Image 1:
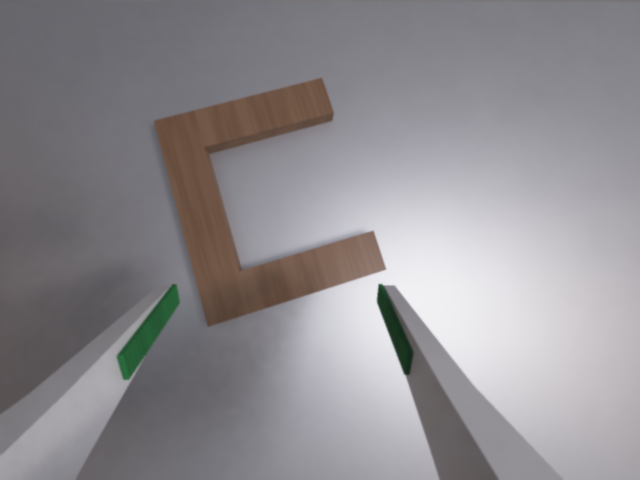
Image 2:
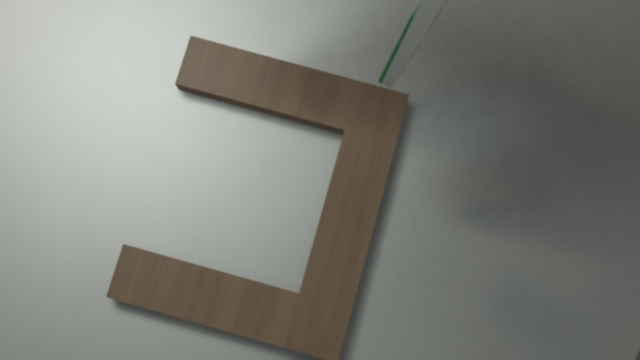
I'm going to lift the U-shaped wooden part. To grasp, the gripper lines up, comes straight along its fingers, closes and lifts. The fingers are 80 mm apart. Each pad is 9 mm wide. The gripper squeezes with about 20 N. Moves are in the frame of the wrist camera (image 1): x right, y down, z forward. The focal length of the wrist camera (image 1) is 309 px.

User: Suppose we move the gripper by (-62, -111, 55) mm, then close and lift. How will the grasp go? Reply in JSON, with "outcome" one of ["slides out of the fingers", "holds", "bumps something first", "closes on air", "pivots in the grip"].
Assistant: {"outcome": "closes on air"}
